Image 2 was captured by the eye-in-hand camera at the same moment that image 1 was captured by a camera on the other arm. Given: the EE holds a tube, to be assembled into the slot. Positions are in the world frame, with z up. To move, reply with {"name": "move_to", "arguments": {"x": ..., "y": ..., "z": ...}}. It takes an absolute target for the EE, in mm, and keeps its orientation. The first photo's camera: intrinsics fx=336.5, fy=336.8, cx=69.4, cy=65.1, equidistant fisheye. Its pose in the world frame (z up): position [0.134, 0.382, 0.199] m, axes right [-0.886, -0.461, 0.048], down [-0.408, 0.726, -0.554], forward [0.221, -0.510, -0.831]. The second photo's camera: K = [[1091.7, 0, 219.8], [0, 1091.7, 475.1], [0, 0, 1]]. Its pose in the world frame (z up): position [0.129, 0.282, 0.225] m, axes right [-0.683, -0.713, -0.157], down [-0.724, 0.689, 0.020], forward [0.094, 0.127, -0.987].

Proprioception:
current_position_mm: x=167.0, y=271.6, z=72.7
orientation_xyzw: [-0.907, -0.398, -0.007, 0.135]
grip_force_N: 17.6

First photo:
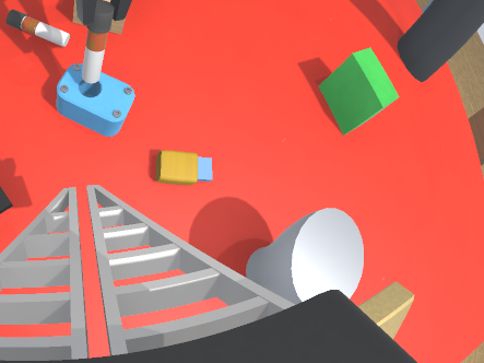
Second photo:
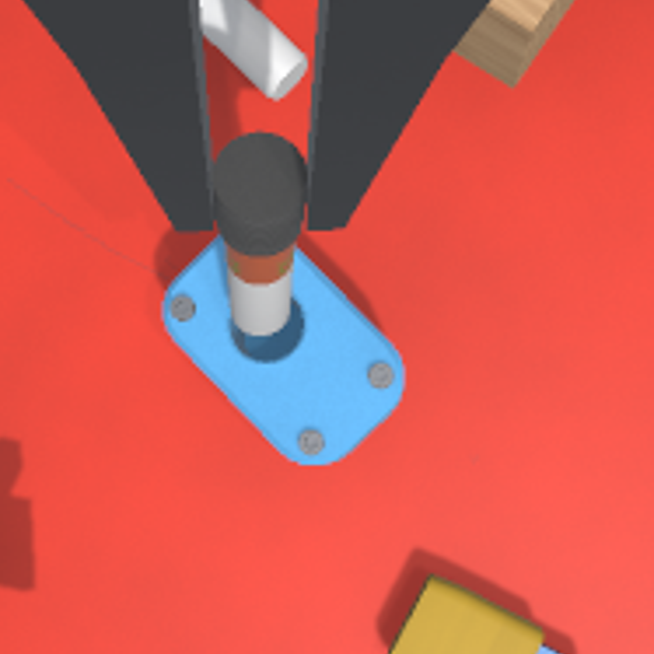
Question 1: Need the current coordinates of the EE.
x=167.0, y=271.6, z=72.7
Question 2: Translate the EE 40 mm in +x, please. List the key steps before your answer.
Now at x=167.0, y=271.6, z=72.7
Move by x=40.0, y=0.0, z=0.0
x: 167.0 + 40.0 = 207.0
y: 271.6 + 0.0 = 271.6
z: 72.7 + 0.0 = 72.7
So: {"name": "move_to", "arguments": {"x": 207.0, "y": 271.6, "z": 72.7}}
